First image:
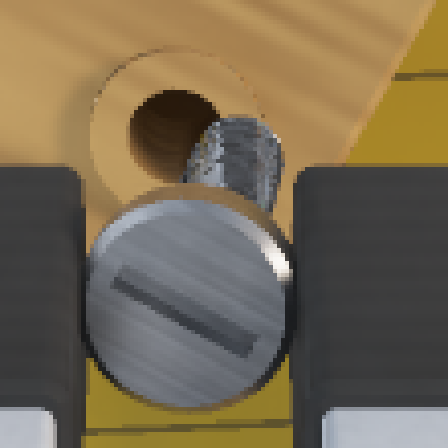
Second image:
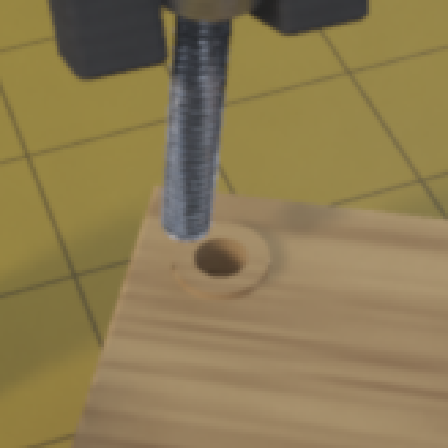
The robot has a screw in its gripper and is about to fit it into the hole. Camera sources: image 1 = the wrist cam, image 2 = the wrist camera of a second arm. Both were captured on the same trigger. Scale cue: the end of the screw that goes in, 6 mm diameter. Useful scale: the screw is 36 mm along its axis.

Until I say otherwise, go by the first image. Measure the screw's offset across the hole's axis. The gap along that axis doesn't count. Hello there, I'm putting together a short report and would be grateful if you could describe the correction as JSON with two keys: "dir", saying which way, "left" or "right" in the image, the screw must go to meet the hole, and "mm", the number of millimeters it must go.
{"dir": "left", "mm": 4.2}

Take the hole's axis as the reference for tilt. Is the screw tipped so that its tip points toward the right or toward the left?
Its tip points toward the right.

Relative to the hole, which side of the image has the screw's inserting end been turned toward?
Right

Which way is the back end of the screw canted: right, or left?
It's canted left.
